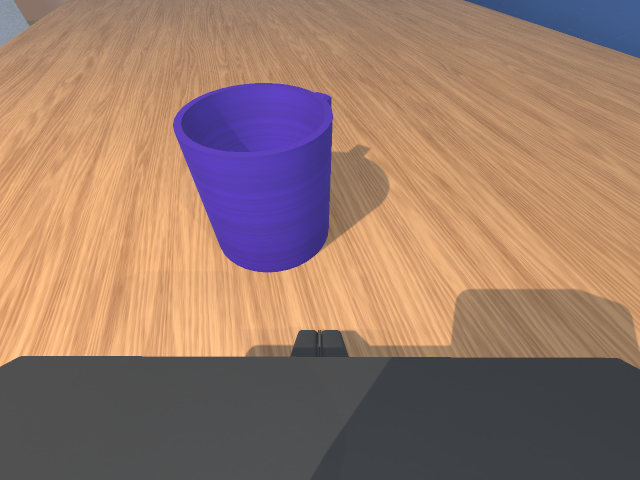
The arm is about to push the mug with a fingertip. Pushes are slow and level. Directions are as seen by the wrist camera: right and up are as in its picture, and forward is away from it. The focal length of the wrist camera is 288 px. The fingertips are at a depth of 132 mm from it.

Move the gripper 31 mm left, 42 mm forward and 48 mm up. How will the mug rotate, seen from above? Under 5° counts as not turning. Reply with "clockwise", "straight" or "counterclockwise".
clockwise

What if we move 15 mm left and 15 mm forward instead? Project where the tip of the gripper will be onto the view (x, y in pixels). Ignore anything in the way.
[290, 331]
